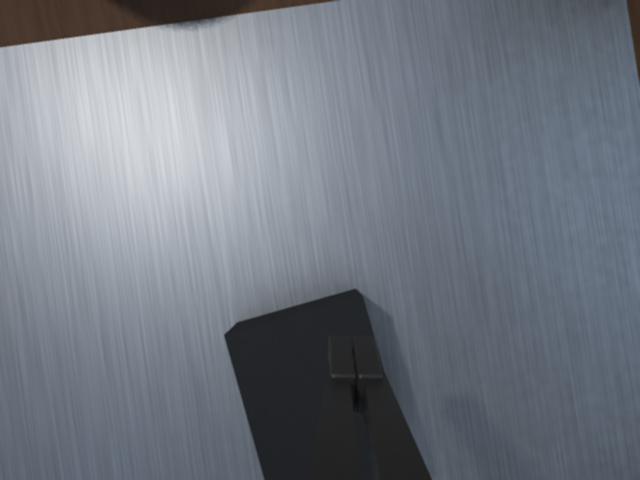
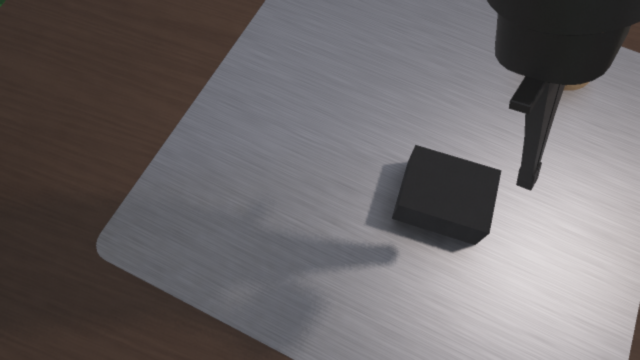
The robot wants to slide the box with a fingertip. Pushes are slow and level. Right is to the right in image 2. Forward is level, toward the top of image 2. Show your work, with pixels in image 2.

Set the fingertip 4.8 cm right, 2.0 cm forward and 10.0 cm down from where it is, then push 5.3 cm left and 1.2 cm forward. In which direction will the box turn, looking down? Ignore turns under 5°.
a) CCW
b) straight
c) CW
Center of mass: [445, 195]
Path: [527, 205] to [467, 193]
Looking along the push, its line passes 0.9 cm right of the center of mass.
Pushing on the right turns it counterclockwise.
Answer: a
